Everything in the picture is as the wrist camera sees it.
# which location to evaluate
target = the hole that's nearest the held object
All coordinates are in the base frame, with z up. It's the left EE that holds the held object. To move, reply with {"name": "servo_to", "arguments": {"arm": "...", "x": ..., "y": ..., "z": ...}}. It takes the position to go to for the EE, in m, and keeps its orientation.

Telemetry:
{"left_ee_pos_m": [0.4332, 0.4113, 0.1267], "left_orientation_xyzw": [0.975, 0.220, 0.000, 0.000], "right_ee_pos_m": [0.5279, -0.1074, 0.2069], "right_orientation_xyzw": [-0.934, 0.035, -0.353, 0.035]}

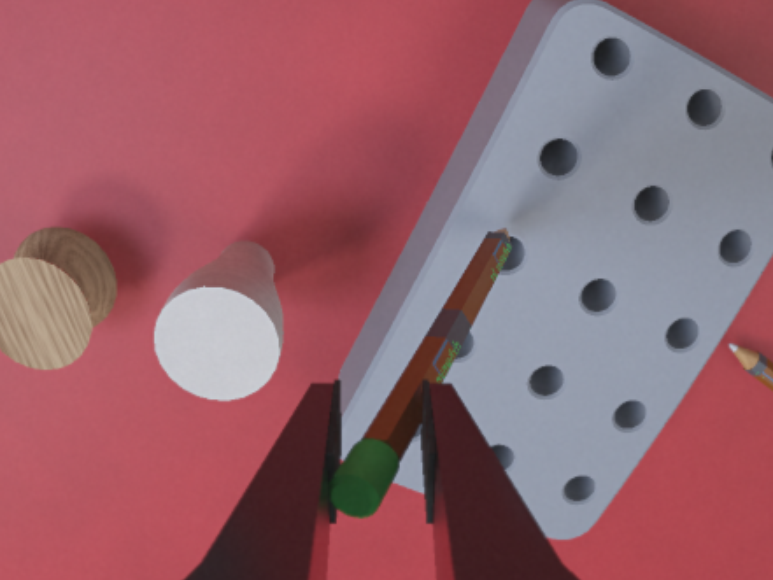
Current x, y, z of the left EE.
[0.4332, 0.4113, 0.1267]

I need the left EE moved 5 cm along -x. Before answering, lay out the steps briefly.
Now at [0.4332, 0.4113, 0.1267]
Move by [-0.0500, 0.0000, 0.0000]
x: 0.4332 - 0.0500 = 0.3832
y: 0.4113 + 0.0000 = 0.4113
z: 0.1267 + 0.0000 = 0.1267
=> {"name": "servo_to", "arguments": {"arm": "left", "x": 0.3832, "y": 0.4113, "z": 0.1267}}
